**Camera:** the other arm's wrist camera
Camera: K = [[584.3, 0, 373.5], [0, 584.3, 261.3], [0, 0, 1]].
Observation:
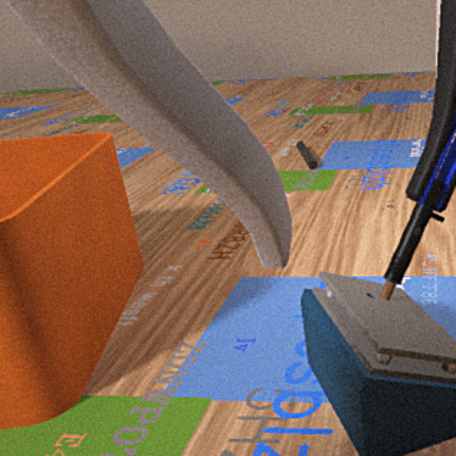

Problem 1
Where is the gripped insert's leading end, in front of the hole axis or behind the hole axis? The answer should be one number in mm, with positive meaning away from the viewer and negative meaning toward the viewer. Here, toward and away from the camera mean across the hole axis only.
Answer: +1.1
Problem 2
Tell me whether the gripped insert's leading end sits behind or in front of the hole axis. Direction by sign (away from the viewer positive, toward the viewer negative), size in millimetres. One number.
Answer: +1.1
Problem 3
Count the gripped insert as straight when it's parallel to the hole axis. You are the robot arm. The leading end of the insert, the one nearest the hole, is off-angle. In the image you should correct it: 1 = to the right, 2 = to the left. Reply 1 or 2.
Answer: 1
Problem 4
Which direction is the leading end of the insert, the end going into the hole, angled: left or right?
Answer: left
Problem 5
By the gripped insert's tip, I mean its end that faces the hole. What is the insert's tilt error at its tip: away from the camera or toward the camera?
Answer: The tip is off by 9° toward the camera.
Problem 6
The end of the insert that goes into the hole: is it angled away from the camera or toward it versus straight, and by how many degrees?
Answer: Toward the camera, 9°
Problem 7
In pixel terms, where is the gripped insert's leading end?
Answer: (384, 298)
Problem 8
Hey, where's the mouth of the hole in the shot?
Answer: (372, 296)
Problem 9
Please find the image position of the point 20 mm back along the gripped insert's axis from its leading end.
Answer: (406, 248)
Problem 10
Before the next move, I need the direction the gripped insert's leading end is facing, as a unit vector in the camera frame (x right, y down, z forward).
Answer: [-0.40, 0.91, 0.08]
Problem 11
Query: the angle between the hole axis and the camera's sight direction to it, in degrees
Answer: 73
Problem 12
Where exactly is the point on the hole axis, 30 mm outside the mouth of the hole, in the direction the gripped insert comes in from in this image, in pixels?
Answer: (401, 219)
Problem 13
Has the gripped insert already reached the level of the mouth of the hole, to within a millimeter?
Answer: yes
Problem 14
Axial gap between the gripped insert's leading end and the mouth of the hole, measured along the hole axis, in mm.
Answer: 0.5 mm
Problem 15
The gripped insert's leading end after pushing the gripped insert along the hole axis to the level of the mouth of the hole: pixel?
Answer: (383, 299)
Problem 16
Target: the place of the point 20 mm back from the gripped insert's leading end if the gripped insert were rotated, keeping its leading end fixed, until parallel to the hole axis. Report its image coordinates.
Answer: (403, 248)
